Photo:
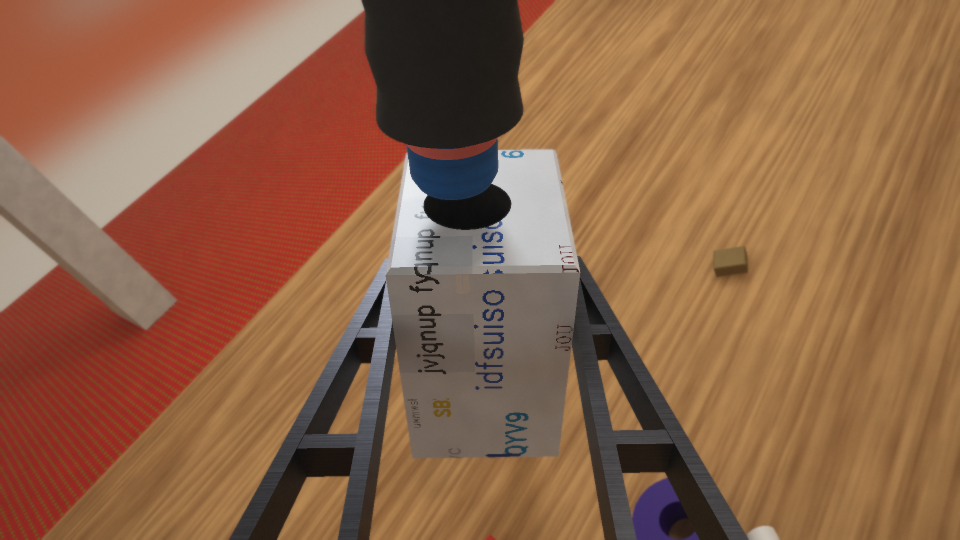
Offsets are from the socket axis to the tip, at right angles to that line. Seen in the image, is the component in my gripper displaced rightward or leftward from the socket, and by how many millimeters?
Leftward, 2 mm
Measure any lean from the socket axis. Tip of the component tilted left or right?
Right
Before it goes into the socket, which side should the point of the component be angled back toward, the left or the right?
It should be angled back toward the left.
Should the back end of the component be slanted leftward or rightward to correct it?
It should be slanted rightward.
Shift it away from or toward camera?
Away
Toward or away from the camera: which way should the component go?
Away from the camera
